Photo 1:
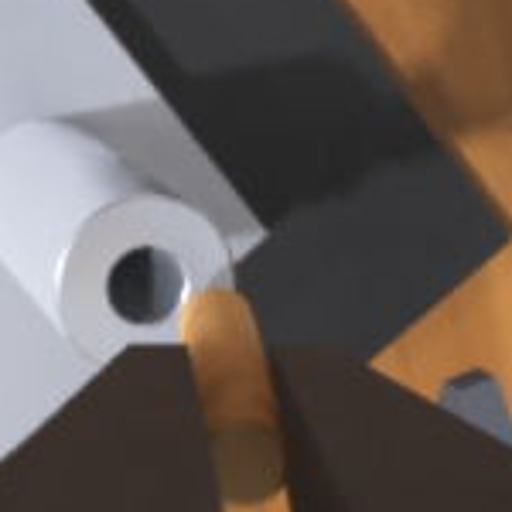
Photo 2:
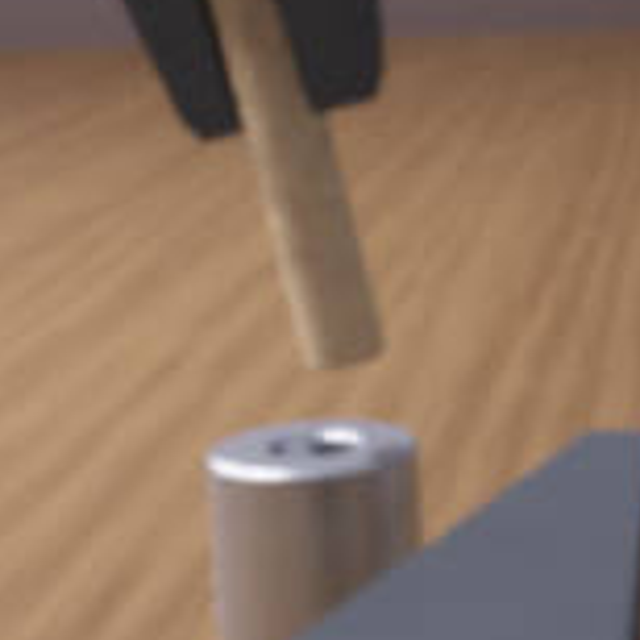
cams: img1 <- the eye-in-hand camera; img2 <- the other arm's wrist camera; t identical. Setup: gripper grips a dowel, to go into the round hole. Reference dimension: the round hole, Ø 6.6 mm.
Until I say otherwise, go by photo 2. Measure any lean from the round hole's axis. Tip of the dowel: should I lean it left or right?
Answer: Left.

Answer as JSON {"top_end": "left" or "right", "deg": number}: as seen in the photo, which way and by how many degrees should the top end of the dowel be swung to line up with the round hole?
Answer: {"top_end": "right", "deg": 11}

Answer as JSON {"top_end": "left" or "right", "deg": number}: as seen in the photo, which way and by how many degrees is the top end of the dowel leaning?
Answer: {"top_end": "left", "deg": 11}

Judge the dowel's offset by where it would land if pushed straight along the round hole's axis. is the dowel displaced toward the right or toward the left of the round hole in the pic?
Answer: toward the right

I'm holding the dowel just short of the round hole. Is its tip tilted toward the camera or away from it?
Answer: Toward the camera.

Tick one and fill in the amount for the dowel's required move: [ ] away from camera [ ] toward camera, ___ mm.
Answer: Away from camera, 3.3 mm
